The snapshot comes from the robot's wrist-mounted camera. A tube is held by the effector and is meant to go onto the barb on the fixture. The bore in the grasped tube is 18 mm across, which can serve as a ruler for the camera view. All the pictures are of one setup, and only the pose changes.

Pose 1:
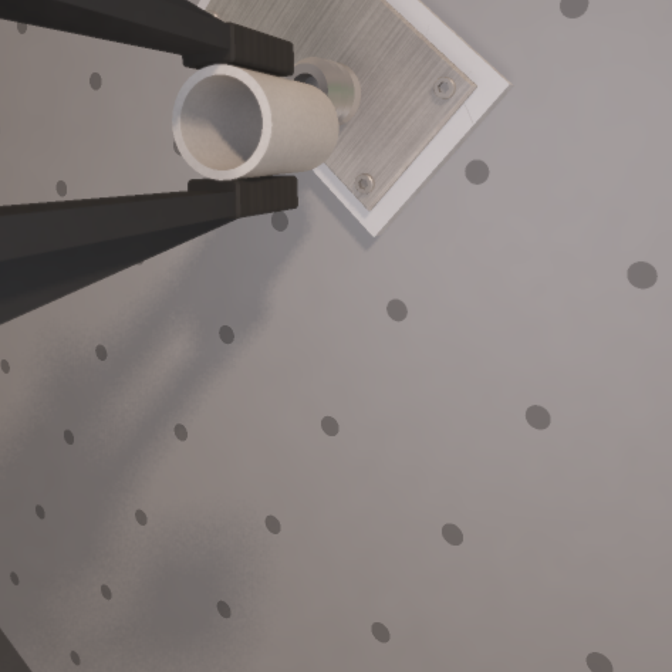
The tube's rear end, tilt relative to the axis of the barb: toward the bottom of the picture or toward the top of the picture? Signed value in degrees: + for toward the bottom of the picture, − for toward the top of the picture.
-2
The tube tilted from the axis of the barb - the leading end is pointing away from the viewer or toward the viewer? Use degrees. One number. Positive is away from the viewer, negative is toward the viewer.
8
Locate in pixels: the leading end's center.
(298, 127)
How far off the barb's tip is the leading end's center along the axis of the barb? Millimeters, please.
4.4 mm

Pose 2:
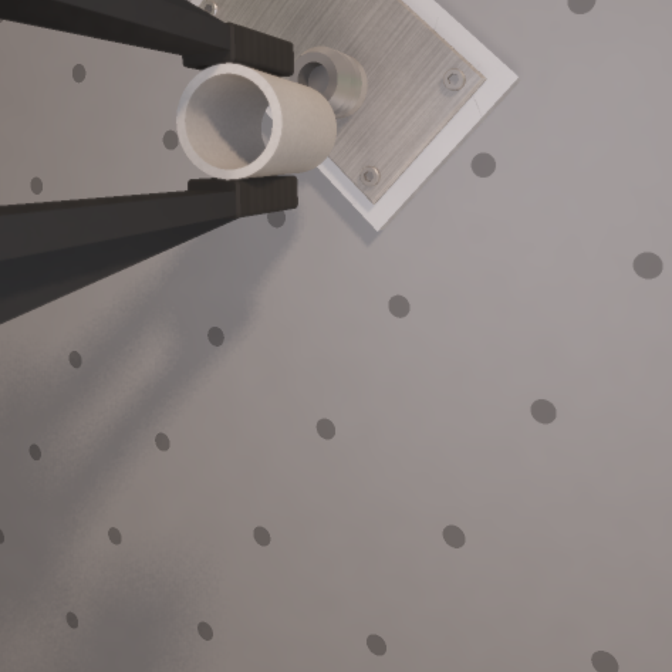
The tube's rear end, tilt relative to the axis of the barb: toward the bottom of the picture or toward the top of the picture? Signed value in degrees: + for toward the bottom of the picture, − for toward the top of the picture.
-1
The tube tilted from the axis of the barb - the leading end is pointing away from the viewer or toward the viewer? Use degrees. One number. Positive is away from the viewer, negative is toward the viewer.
8
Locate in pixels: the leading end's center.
(295, 129)
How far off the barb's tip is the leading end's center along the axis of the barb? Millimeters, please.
3.4 mm

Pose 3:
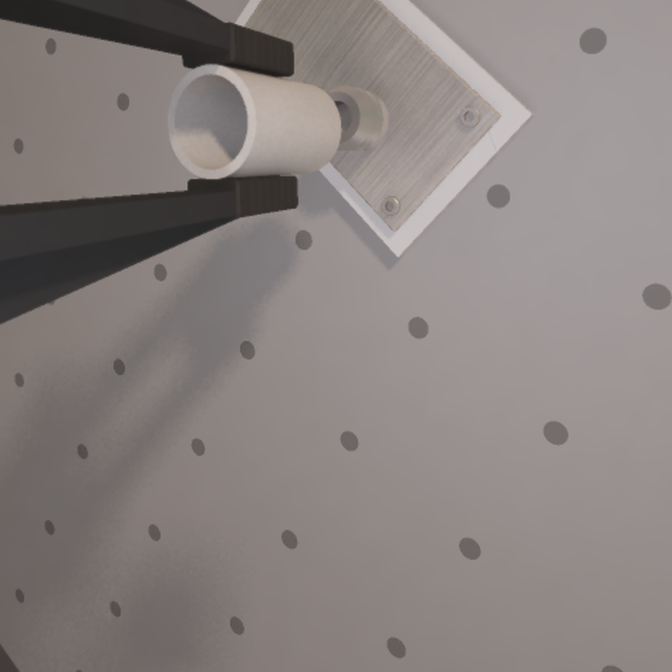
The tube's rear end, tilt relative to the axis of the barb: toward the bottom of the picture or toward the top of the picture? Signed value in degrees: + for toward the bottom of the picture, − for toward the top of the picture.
0
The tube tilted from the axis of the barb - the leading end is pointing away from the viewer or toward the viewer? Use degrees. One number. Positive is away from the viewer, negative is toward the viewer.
0
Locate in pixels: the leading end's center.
(303, 129)
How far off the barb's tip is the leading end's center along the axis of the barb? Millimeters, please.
13.0 mm

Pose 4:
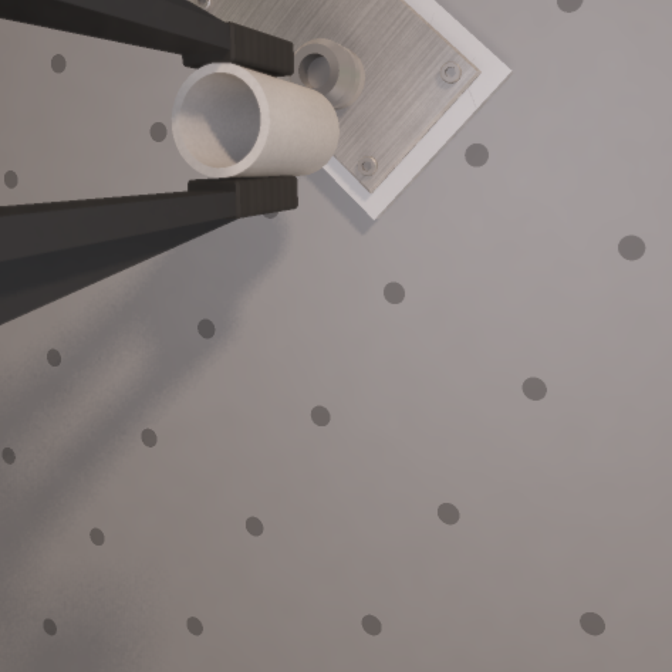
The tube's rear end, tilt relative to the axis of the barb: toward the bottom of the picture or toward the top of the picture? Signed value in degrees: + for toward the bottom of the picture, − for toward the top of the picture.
-1
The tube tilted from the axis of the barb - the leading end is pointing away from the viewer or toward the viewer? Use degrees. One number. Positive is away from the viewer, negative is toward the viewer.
-2
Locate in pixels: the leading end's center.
(299, 131)
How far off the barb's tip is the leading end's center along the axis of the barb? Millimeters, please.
6.1 mm

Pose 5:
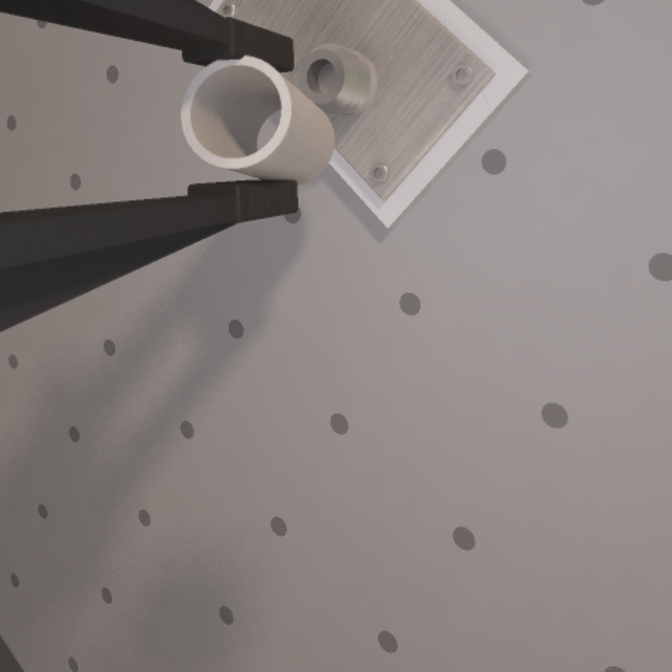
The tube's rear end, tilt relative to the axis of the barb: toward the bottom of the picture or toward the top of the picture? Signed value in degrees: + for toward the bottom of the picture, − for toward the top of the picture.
-12
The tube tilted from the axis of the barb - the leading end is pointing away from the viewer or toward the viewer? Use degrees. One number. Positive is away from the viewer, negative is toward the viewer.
16
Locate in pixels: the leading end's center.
(292, 142)
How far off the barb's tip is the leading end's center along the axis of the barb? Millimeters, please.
5.8 mm

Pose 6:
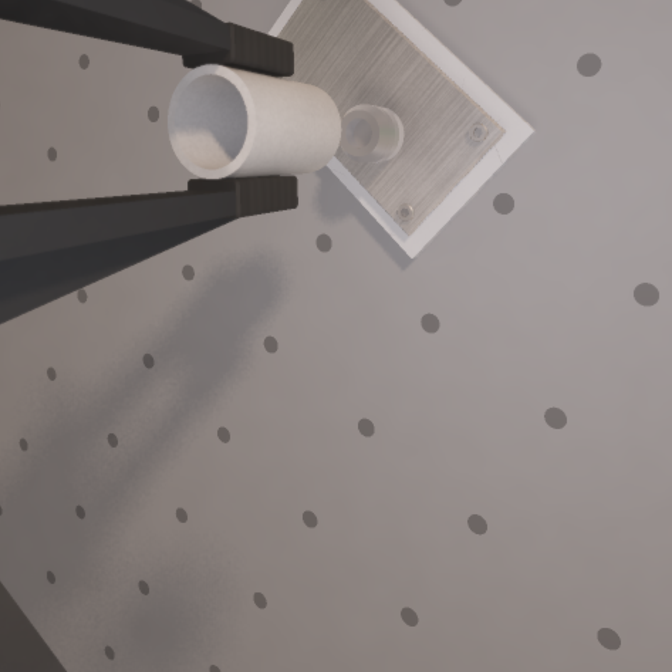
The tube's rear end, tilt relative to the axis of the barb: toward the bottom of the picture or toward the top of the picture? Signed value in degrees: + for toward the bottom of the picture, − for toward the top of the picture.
0
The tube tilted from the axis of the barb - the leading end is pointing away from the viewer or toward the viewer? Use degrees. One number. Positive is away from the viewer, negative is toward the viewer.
0
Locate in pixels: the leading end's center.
(303, 129)
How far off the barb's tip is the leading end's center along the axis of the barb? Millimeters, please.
28.2 mm

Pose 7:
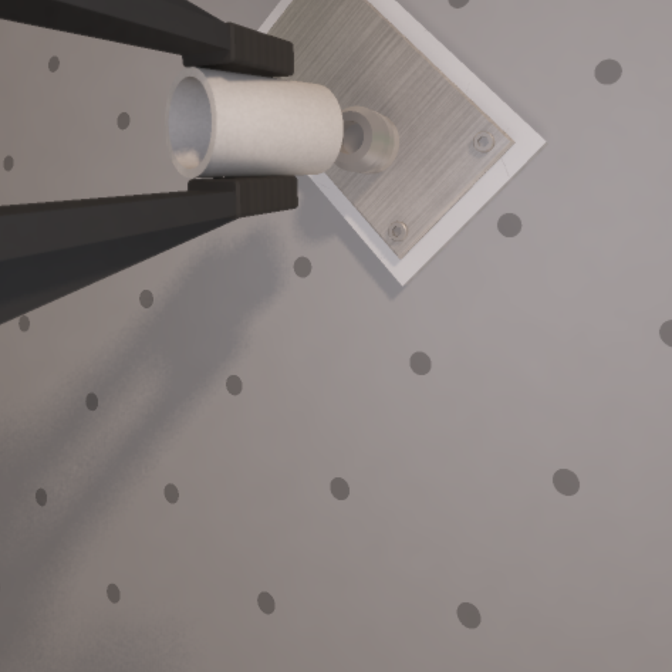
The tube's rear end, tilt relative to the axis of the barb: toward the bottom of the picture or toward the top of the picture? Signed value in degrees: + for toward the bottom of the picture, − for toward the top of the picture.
10
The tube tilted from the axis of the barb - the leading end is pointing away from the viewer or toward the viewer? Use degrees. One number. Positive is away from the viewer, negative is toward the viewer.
-18
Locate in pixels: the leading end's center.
(314, 129)
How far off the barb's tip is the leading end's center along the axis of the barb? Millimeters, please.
12.2 mm

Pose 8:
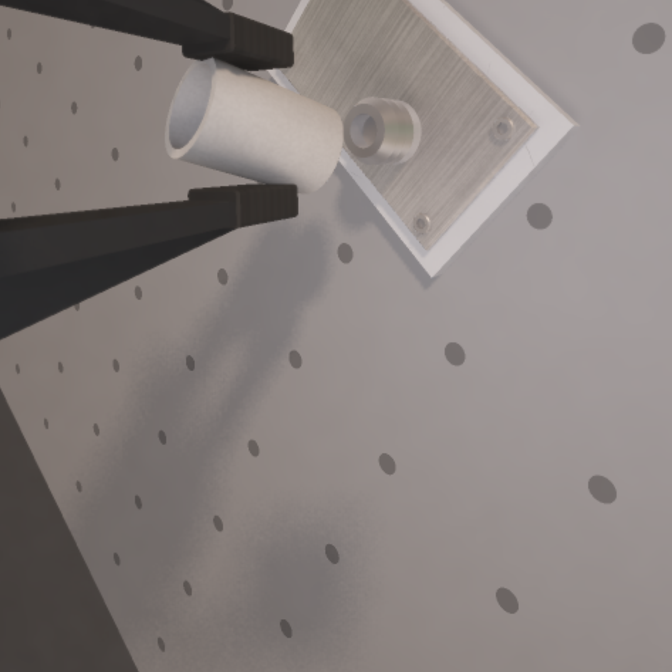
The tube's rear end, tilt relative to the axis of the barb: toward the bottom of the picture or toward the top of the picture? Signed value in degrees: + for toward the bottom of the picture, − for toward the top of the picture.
-16
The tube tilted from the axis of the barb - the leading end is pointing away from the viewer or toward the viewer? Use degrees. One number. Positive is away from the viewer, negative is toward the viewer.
-12
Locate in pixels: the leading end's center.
(315, 150)
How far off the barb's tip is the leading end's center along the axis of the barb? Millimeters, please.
12.7 mm
